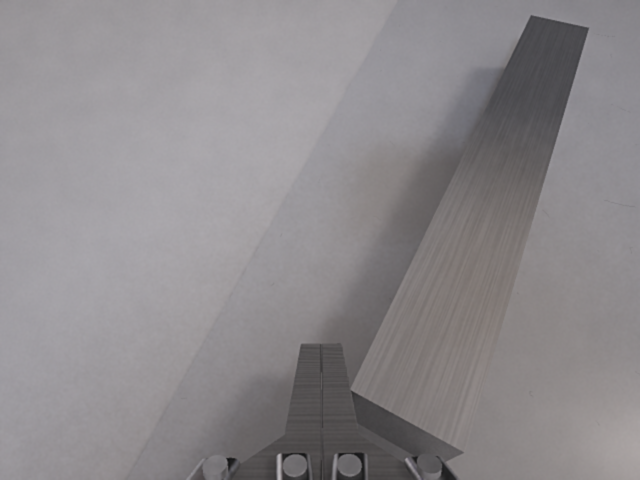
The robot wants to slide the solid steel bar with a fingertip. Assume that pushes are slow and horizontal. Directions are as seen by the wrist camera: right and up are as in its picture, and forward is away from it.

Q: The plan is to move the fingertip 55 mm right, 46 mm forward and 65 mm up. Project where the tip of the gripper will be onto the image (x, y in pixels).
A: [449, 180]

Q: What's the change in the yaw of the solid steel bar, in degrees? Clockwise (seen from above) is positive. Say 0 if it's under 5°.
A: 0
